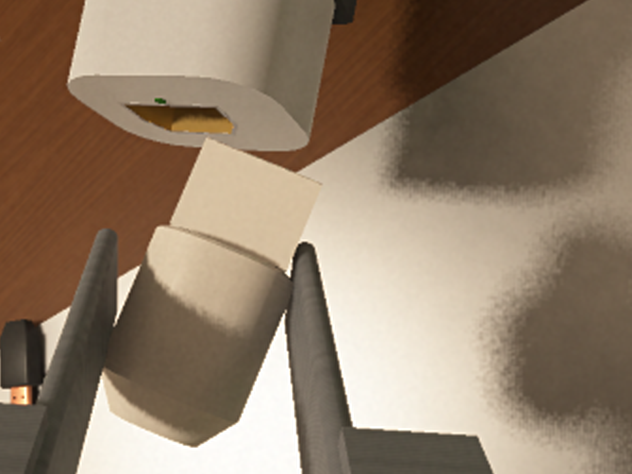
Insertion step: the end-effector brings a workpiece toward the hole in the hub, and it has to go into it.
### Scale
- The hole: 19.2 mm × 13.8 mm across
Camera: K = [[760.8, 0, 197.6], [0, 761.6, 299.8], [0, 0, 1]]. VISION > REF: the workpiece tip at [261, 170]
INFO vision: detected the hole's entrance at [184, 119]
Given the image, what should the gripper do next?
Tilt the workpiece's rear end 12° to the right, pivoting on its tip. Roll it 25° anticlockwise, as seen from its rear end. Shift the workpiece 14.8 mm to the left and 23.2 mm further from the camera. Then guide it straight in.
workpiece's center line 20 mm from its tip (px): [213, 286]
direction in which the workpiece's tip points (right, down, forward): [0.39, -0.92, 0.06]
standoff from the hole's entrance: 12.7 mm
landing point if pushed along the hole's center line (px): [277, 93]
